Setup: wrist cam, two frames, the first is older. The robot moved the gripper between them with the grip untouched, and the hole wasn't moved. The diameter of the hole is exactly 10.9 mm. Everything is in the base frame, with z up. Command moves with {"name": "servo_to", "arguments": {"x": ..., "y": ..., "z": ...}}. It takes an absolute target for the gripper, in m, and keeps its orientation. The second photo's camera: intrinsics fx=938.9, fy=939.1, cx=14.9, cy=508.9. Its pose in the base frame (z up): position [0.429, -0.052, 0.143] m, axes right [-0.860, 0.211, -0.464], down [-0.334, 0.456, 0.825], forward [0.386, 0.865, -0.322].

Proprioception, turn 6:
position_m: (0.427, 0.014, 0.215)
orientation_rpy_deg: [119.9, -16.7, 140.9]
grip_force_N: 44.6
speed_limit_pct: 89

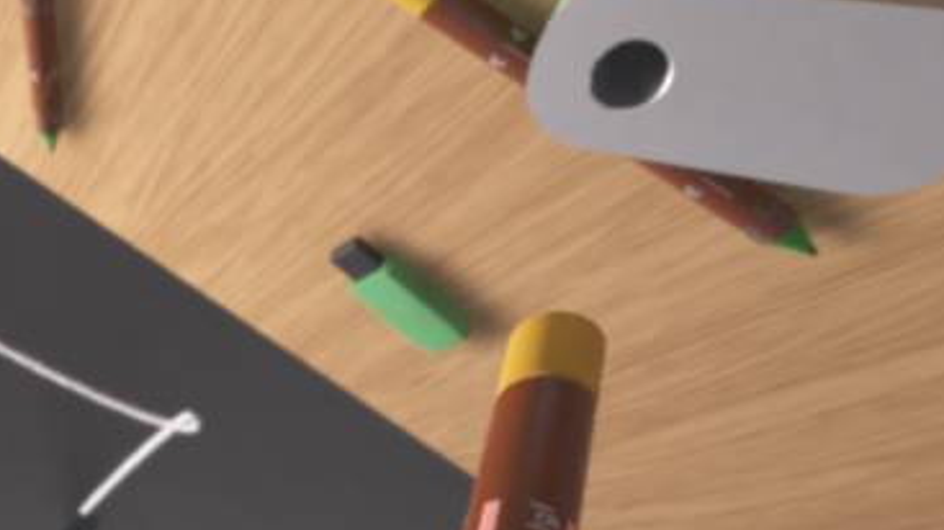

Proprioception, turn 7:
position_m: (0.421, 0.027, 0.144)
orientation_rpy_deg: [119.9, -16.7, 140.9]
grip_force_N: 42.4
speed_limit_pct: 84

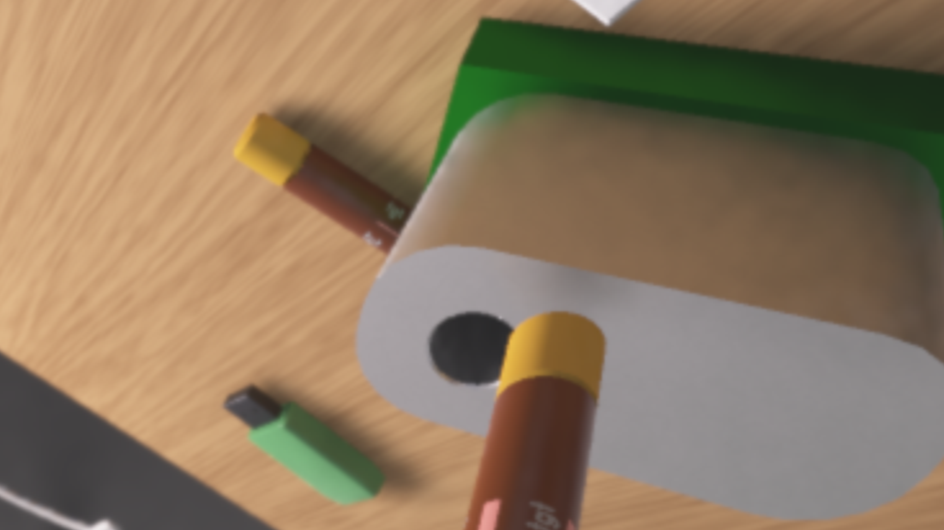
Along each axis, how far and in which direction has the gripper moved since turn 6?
(-0.006, 0.013, -0.071)

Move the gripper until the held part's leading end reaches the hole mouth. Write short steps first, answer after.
Now at (0.421, 0.027, 0.144)
Move by (0.008, 0.011, -0.005)
x: 0.421 + 0.008 = 0.429
y: 0.027 + 0.011 = 0.038
z: 0.144 - 0.005 = 0.139
So: {"name": "servo_to", "arguments": {"x": 0.429, "y": 0.038, "z": 0.139}}
